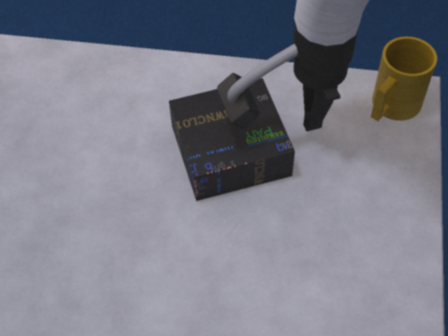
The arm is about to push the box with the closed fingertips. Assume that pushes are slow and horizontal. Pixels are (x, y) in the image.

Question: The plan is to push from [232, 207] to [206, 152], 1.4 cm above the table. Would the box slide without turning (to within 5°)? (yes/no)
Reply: no
